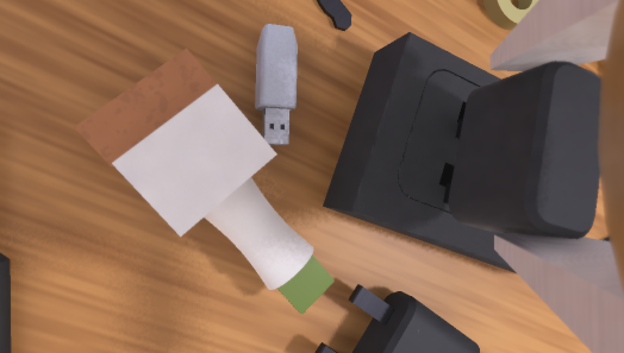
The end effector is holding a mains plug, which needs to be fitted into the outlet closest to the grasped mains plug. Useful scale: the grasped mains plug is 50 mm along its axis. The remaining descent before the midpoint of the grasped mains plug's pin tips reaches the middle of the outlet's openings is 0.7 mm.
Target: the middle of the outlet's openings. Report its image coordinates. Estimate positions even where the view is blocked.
(457, 144)
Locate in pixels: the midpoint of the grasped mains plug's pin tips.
(455, 162)
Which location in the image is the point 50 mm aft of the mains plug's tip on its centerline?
(573, 146)
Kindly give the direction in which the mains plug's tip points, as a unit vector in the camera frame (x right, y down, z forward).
[-0.37, 0.11, 0.92]
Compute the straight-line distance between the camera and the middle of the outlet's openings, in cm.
16.4 cm
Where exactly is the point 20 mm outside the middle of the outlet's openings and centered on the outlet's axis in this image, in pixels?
(496, 140)
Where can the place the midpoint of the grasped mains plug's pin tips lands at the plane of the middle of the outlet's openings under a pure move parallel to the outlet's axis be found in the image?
(454, 162)
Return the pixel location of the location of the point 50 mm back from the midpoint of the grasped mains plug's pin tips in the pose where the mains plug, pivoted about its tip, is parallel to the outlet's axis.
(575, 156)
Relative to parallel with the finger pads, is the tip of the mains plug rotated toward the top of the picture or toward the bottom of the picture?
Down
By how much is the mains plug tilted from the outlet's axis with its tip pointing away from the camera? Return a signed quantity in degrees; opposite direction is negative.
0
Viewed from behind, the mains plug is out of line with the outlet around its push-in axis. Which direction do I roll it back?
Clockwise
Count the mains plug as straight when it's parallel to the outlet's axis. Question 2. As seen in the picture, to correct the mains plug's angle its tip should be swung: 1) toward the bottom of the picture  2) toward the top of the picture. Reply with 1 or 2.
2
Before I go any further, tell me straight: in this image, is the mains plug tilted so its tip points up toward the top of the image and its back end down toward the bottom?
No
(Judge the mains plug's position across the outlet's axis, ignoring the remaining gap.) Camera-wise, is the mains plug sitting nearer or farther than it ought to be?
nearer
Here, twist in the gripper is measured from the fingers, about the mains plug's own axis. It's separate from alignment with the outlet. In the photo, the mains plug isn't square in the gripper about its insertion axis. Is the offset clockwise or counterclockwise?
Clockwise
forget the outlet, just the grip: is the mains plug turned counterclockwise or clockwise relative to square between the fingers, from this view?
clockwise
